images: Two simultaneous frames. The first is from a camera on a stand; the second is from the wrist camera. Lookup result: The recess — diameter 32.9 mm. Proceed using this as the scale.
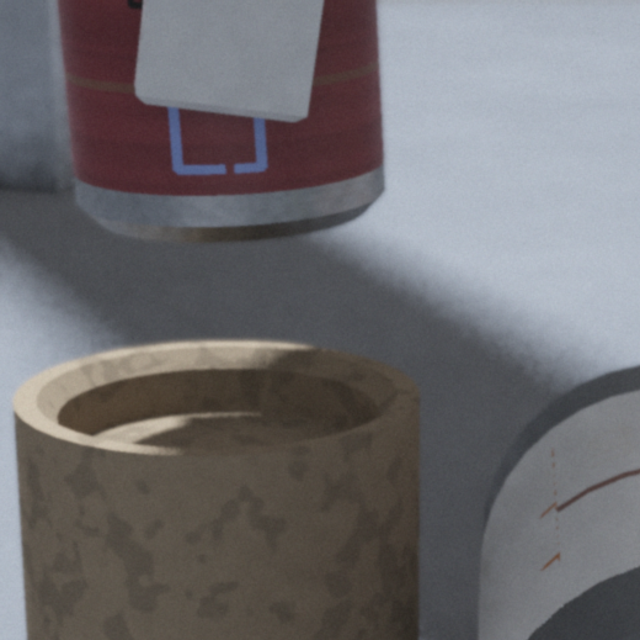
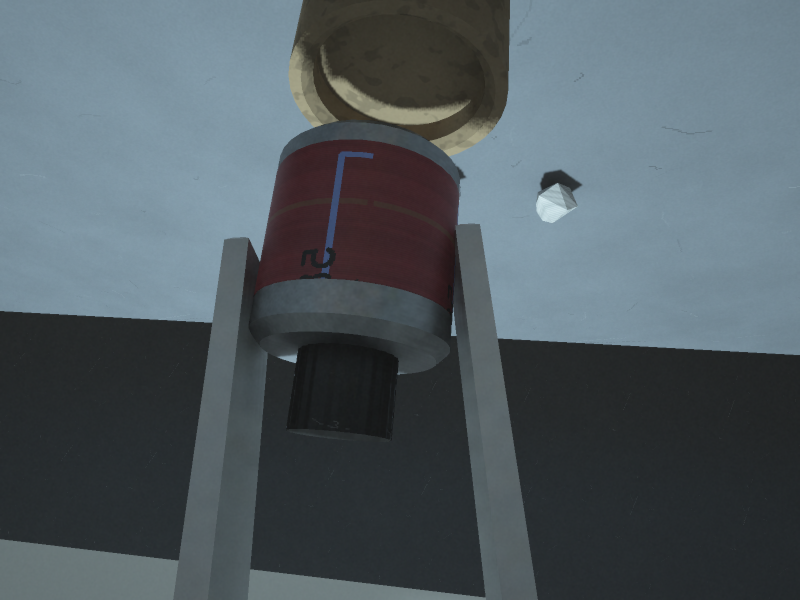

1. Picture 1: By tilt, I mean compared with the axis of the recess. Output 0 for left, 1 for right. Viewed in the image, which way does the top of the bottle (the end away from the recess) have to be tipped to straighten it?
1
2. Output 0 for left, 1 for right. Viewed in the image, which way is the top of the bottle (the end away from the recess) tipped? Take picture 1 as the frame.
0
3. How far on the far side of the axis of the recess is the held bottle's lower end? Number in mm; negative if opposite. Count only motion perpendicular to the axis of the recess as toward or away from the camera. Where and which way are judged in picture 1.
3.0
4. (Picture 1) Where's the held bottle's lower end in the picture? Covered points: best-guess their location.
[234, 212]
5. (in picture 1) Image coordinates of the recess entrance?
[219, 393]
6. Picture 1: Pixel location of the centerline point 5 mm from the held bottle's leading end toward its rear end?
[230, 163]
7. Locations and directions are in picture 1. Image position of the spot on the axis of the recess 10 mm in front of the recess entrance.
[217, 299]
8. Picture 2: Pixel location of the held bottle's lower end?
[371, 169]
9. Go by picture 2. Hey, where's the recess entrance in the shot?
[397, 96]
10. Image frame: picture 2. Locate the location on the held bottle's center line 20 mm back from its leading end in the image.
[358, 275]
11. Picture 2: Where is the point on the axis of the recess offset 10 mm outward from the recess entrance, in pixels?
[392, 138]
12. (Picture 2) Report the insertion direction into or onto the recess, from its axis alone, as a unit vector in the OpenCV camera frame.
[0.09, -0.92, 0.37]
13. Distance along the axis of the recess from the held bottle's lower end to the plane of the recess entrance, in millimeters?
18.5 mm
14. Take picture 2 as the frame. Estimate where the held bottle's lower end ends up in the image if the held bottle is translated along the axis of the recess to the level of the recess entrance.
[382, 87]
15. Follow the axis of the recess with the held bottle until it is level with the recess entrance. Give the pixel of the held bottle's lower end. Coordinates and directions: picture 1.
[238, 385]
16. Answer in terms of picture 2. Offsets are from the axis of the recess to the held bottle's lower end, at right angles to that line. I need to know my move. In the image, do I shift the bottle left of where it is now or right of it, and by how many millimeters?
Right of it, 3.1 mm
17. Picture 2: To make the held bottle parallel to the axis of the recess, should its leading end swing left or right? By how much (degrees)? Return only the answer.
0.5 degrees right
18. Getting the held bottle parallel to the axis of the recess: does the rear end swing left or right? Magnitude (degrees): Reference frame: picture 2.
0.5 degrees left
